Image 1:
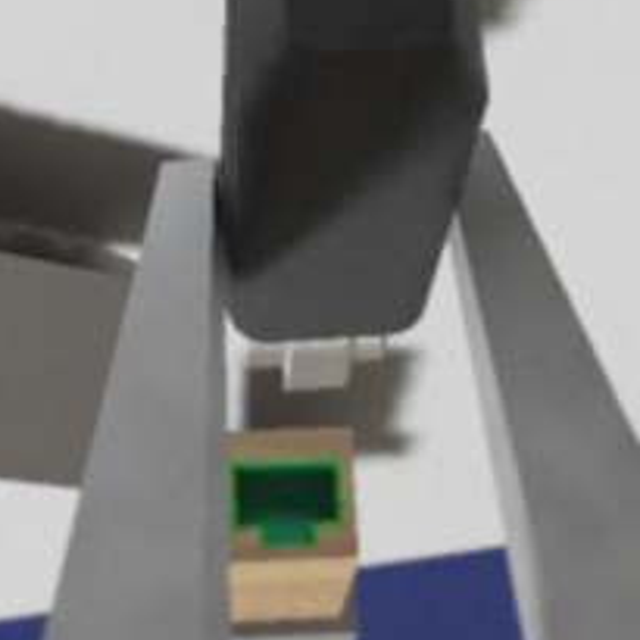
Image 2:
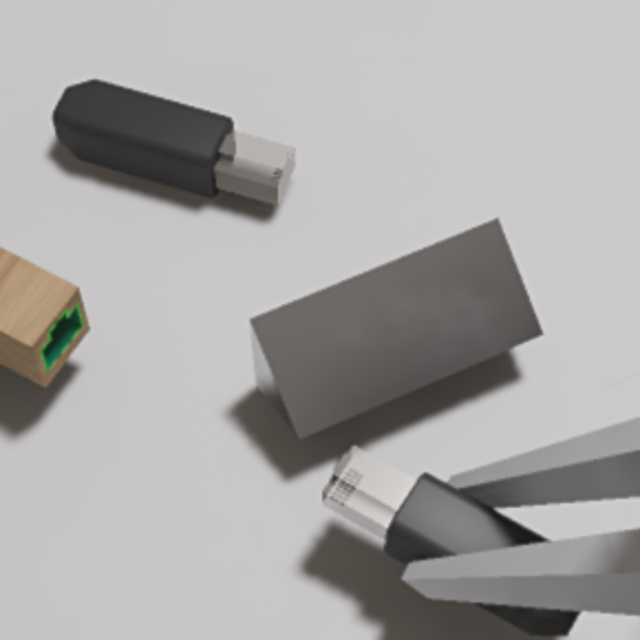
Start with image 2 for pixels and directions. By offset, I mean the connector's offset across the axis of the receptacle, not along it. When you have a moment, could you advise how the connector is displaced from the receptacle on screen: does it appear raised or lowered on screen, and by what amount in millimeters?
Raised, 1.3 mm
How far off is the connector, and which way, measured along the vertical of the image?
1.3 mm toward the top
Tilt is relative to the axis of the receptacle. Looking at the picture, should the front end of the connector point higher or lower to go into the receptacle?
lower
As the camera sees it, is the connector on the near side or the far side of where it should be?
the near side
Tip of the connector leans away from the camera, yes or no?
No
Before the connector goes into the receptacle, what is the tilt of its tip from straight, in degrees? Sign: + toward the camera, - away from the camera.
+2°
